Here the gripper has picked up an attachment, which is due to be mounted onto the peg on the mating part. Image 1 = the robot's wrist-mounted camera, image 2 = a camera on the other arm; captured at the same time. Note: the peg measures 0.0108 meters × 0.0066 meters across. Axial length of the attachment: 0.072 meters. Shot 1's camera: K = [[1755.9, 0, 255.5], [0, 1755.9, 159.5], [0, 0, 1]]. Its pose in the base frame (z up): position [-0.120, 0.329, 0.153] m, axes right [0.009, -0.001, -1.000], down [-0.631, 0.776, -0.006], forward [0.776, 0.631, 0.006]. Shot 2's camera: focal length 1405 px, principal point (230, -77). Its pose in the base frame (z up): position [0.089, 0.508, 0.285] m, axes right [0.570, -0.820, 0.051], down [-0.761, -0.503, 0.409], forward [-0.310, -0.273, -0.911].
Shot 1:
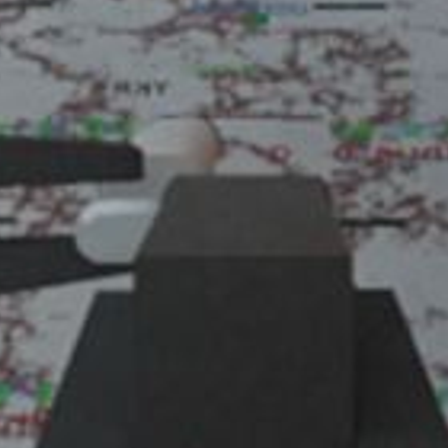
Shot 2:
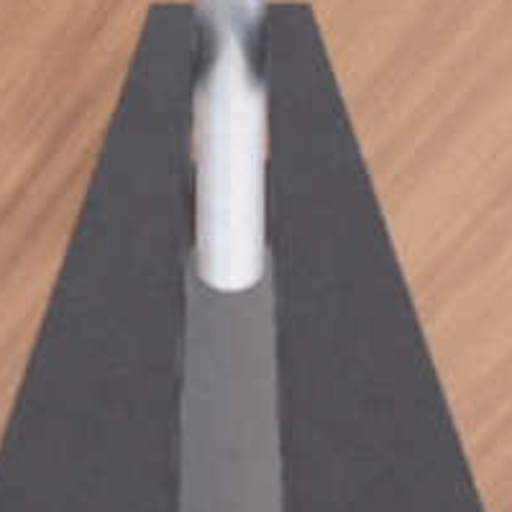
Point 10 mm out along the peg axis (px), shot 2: (230, 340)
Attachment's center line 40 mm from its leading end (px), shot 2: (227, 467)
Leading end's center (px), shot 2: (227, 200)
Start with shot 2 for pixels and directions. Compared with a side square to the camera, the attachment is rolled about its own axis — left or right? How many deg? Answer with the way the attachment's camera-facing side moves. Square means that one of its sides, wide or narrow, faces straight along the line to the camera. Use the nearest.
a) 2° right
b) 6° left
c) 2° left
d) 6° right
a
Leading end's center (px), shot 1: (247, 231)
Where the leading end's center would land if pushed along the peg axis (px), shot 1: (247, 229)
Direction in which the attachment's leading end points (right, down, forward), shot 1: [0.00, -0.07, 1.00]
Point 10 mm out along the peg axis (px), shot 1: (117, 244)
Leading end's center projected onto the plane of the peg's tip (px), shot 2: (227, 190)
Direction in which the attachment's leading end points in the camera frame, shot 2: [0.00, -0.91, -0.42]
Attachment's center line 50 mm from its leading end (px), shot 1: (245, 307)
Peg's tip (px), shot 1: (125, 232)
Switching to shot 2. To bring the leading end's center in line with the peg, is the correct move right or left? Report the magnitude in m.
0.000 m
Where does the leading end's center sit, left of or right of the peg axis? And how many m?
0.000 m
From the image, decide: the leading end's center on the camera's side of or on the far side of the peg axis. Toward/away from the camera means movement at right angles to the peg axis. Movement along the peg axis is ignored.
Far side
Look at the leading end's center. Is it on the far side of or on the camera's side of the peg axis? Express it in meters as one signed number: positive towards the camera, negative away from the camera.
-0.013
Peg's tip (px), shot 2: (230, 264)
